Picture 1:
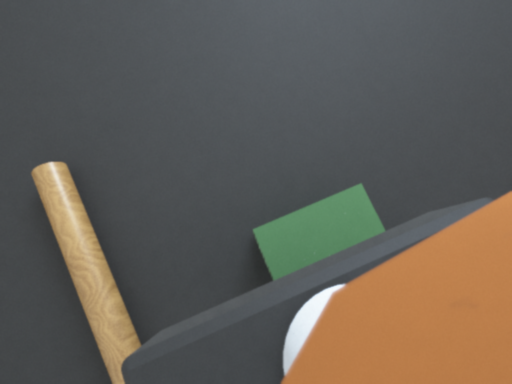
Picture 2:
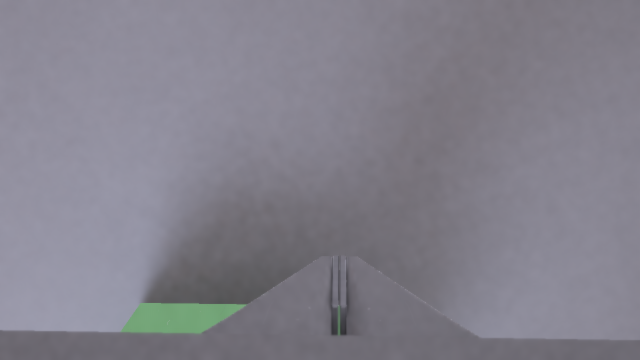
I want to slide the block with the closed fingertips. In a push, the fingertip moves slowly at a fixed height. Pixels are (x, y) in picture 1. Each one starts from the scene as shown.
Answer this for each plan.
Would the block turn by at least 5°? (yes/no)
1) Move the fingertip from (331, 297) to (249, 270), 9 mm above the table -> yes
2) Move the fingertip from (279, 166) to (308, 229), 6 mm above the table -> no
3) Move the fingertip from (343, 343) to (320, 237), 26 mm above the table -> no
